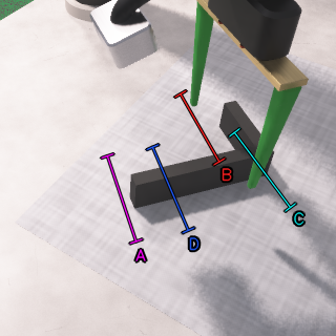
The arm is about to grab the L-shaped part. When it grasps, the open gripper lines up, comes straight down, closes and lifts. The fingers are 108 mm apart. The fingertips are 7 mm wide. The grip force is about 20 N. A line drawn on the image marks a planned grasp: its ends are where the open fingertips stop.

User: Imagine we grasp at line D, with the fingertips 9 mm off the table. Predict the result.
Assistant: It's held firmly, and lifts cleanly.
